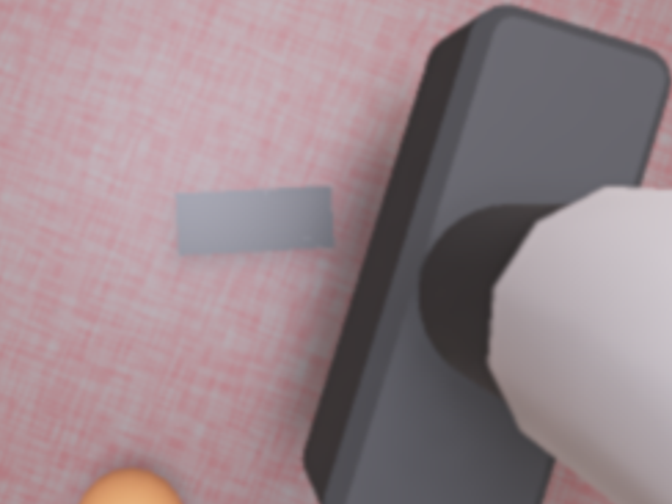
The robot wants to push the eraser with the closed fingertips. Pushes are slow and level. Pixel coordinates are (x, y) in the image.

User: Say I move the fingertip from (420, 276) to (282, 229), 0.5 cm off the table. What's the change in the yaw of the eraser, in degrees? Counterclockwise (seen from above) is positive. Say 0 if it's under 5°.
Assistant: 0
